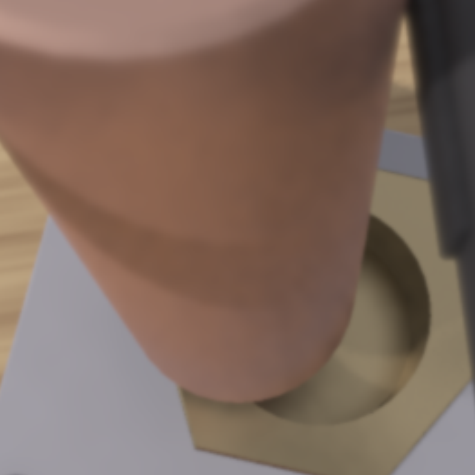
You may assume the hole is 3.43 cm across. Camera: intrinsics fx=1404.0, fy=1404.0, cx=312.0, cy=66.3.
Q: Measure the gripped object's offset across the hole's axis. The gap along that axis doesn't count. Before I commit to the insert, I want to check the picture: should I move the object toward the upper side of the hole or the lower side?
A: Move it toward the lower side in the picture.
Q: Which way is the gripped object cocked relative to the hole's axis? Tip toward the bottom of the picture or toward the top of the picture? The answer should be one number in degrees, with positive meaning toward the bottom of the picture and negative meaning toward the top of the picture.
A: 3
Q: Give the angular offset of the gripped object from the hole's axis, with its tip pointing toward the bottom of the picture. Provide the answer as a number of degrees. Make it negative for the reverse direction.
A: 3
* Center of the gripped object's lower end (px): (240, 285)
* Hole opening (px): (320, 310)
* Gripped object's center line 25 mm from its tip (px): (232, 245)
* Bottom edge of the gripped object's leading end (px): (238, 402)
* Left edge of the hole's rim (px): (208, 309)
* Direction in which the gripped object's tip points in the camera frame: [0.00, 0.35, 0.94]
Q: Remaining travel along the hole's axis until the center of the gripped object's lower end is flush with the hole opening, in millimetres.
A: Can't tell exactly when looking along the axis: probably 0 to 13 mm. A side view would settle it.
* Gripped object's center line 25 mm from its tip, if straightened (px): (243, 255)
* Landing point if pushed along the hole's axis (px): (239, 294)
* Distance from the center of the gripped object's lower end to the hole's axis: 13 mm
